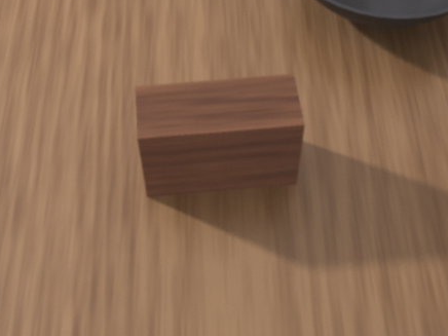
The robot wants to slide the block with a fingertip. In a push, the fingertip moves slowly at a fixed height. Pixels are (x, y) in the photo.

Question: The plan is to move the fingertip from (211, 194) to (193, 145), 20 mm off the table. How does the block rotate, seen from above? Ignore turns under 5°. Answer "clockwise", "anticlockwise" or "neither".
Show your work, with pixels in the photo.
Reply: In the photo, it goes mostly up.
The center of mass is at (218, 136). Projected to the push's height, it's at (218, 146).
The push's line passes left of the center of mass.
Pushing up, left of the center of mass, turns it clockwise.
Answer: clockwise
